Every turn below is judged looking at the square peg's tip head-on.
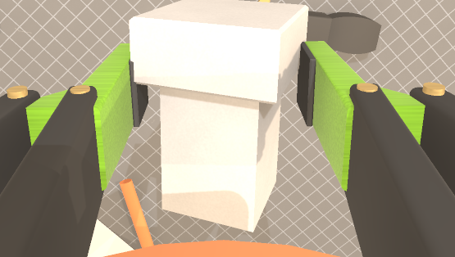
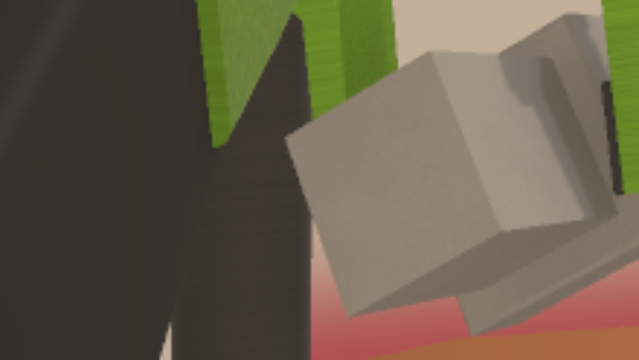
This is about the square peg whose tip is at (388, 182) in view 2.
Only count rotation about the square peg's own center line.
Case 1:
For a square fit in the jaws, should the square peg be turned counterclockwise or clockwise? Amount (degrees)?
Clockwise, 20°
